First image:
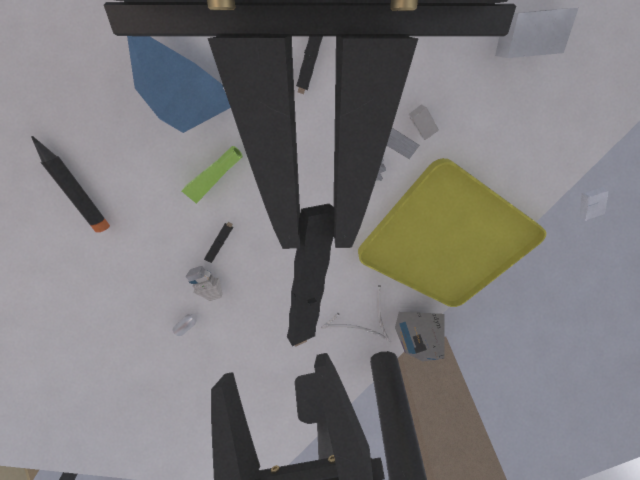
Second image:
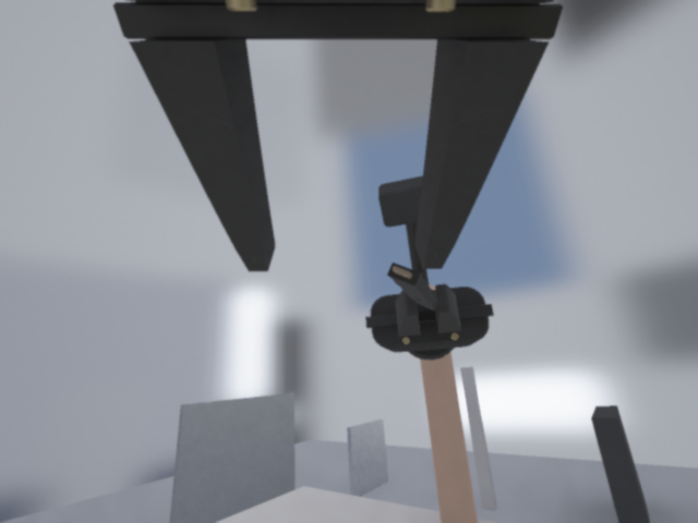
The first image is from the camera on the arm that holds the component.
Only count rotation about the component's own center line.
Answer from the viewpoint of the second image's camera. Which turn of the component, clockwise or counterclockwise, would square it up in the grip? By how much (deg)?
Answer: Counterclockwise, 30°
